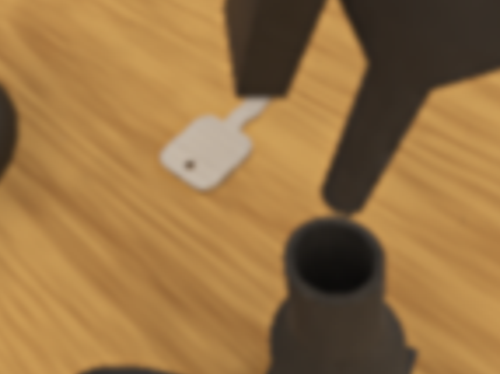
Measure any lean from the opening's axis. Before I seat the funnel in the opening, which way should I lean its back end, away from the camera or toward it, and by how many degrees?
Toward the camera, by 3 degrees.
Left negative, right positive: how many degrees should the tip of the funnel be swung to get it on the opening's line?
16°
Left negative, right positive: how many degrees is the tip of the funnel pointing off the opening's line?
-16°
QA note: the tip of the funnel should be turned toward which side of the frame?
Right
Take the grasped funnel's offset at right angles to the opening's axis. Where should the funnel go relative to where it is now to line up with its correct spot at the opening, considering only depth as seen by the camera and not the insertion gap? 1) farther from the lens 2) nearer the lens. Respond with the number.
2
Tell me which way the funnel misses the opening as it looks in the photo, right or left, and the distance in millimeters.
Right, 2.1 millimeters
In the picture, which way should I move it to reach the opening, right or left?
left
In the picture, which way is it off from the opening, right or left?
right
